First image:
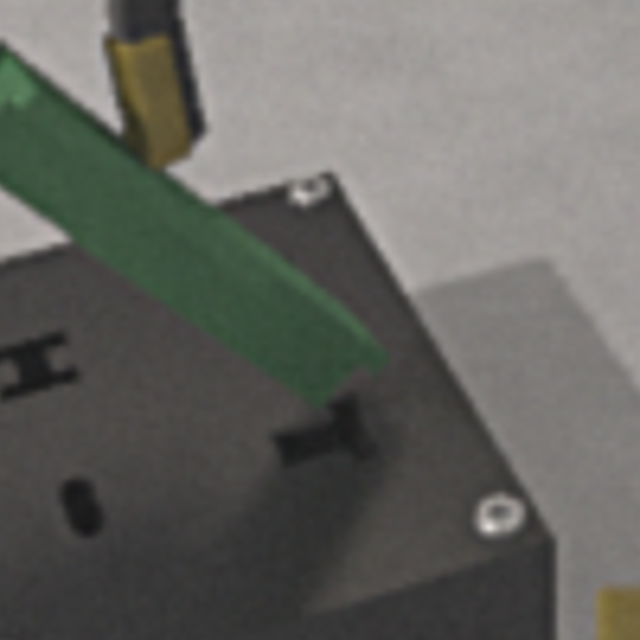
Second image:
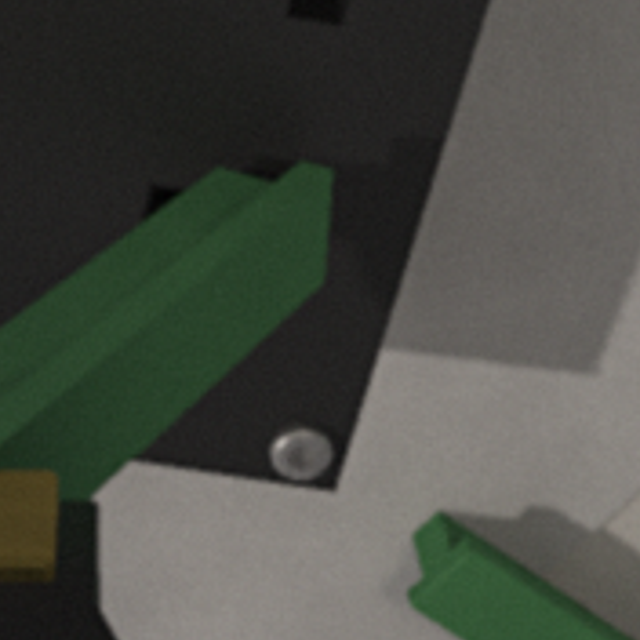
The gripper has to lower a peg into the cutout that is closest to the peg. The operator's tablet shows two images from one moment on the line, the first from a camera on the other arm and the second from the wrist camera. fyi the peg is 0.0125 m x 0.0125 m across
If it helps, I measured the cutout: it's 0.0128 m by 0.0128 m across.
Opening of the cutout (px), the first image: (323, 435)
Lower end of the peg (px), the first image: (338, 365)
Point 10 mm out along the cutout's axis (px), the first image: (317, 382)
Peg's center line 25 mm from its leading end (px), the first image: (236, 291)
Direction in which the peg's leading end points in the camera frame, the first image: [0.46, 0.41, 0.79]
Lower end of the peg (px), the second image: (273, 208)
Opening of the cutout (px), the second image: (208, 225)
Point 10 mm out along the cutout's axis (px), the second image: (214, 271)
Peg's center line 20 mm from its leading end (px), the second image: (163, 298)
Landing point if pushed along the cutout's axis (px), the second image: (267, 181)
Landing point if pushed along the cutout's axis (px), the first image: (342, 399)
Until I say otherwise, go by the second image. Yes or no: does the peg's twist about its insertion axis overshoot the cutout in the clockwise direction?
No
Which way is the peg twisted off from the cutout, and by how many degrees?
Counterclockwise, 10°
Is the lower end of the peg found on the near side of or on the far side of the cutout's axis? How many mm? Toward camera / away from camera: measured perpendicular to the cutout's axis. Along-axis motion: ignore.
4.0 mm to the near side
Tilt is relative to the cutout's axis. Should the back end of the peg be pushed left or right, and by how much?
Right, 34°
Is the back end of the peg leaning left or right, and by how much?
Left, 34°
